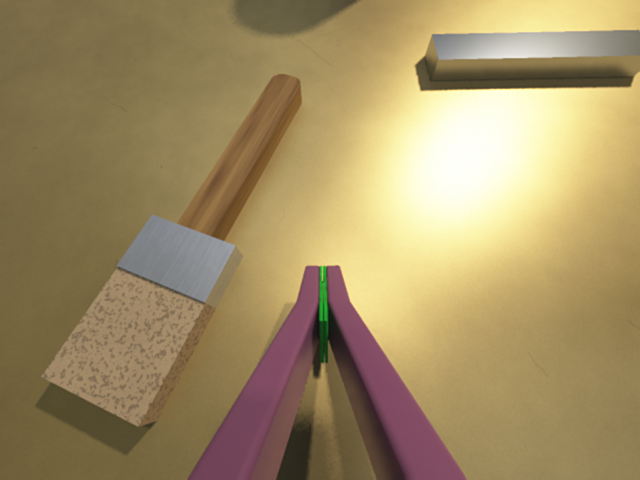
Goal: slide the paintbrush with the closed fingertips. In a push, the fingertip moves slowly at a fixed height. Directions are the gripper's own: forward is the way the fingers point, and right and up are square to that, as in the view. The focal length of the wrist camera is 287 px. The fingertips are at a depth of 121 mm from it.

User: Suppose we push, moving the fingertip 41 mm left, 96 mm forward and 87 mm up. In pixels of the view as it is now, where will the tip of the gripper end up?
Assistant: [251, 74]

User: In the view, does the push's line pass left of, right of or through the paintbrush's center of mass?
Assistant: Right of it

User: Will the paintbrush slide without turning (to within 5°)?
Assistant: No
